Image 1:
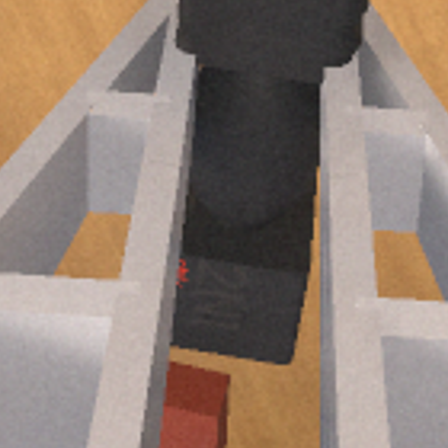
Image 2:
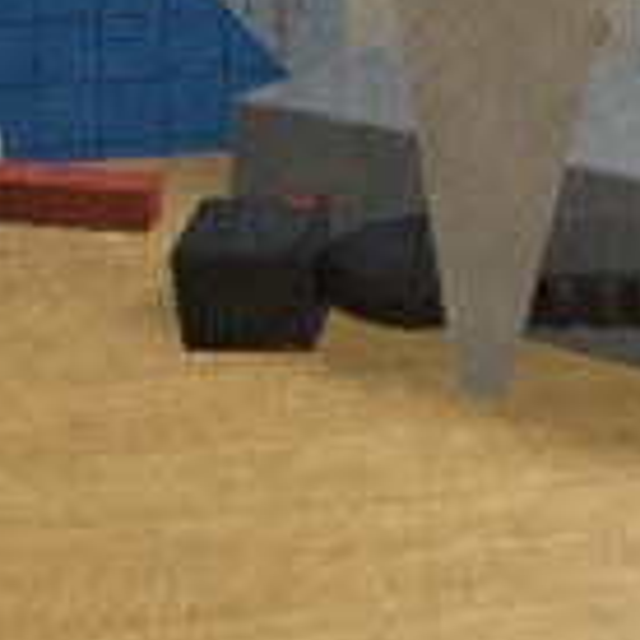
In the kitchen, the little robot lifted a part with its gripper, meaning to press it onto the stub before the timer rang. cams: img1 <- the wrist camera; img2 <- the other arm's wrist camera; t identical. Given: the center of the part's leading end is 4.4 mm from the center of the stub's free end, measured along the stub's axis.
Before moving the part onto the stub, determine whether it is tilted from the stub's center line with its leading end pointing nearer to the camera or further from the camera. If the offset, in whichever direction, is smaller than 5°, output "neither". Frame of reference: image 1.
further
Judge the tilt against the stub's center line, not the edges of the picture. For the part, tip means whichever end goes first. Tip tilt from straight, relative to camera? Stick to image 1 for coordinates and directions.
8° away from the camera.
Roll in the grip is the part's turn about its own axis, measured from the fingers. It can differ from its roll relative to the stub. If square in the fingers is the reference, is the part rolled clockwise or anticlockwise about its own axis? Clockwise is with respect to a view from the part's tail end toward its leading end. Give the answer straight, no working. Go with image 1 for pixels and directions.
clockwise
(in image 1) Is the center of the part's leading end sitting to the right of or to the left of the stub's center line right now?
right
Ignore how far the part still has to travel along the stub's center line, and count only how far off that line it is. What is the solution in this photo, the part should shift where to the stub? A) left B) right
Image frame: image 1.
A
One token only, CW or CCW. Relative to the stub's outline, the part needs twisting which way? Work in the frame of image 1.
CW
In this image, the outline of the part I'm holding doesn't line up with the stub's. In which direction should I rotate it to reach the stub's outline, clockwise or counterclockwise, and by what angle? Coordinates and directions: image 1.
Clockwise, 7°.
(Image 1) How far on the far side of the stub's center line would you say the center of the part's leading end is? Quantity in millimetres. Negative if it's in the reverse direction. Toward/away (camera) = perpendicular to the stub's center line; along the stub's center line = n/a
7
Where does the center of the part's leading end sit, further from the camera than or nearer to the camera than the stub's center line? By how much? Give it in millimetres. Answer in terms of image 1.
further, 7 mm
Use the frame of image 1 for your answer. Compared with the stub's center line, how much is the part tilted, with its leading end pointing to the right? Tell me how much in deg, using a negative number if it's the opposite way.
-4
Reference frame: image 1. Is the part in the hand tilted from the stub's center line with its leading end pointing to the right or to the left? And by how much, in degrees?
left, 4°
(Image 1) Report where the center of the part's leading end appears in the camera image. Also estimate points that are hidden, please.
(227, 300)
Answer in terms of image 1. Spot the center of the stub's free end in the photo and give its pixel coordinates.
(189, 387)
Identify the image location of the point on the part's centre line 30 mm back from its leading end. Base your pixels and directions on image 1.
(259, 88)
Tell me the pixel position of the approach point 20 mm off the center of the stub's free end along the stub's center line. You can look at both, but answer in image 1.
(195, 226)
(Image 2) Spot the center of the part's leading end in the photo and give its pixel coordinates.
(192, 274)
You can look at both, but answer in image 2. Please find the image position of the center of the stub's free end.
(156, 203)
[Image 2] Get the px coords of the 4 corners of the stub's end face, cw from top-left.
(163, 171), (162, 215), (150, 235), (150, 191)
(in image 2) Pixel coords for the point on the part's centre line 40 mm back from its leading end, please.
(572, 270)
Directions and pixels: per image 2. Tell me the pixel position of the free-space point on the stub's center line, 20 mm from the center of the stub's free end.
(342, 216)
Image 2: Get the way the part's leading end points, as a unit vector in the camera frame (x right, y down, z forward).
[-0.93, 0.01, 0.37]
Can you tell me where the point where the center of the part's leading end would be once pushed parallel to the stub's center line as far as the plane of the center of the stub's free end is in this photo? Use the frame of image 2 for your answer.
(152, 271)
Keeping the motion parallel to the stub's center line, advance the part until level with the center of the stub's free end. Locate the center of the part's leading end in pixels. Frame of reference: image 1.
(225, 333)
